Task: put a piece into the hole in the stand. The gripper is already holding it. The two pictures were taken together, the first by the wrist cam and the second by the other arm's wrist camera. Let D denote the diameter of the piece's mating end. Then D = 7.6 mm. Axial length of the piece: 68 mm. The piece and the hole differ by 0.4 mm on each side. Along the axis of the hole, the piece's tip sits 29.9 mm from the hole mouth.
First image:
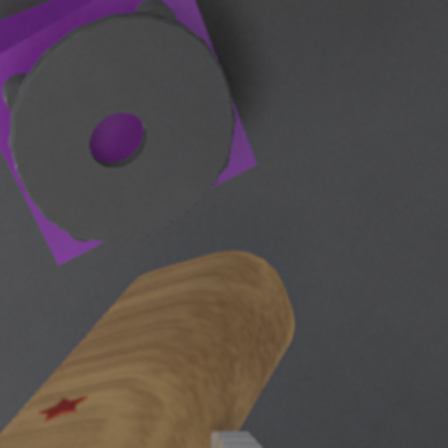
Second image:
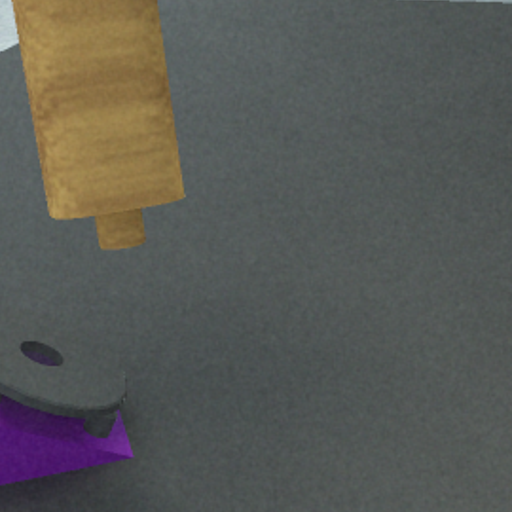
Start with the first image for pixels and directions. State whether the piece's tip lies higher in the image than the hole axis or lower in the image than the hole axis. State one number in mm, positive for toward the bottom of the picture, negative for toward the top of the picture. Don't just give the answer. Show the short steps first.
Tip at (219, 299), hole at (118, 140)
Gap along the axis ≈ 29.9 mm
Pushed straight in, it lands at (161, 210)
Its miss has a component of 71.3 px toward the bottom of the picture
Scale that way ≈ 6.4 px/mm
Offset = 71.3 / 6.4 = 11.1 mm
=> 11.1
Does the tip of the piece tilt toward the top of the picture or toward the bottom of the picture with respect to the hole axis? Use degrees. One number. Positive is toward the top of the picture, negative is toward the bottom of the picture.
0
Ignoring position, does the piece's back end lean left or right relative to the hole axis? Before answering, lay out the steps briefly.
Tip at (219, 299)
30 mm back along its center line: (147, 397)
If it were straight, that would be at (297, 418)
The difference has a component of 138.1 px left
At about 8.58 px/mm, that's 138.1 / 8.58 = 16.1 mm
Its back end leans asin(16.1 / 30) = 32° that way, so its tip points right
=> left
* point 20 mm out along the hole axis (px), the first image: (152, 192)
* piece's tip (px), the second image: (123, 244)
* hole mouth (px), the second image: (41, 353)
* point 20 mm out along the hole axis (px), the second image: (80, 259)
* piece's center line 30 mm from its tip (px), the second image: (93, 55)
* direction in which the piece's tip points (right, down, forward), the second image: [0.13, 0.95, 0.27]
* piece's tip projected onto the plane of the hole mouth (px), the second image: (59, 395)
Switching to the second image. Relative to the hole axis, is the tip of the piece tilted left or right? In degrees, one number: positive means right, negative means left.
31
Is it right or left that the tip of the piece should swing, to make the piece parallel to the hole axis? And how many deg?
left, 31°
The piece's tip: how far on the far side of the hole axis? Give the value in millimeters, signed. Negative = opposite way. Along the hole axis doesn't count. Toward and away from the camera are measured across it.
-12.9
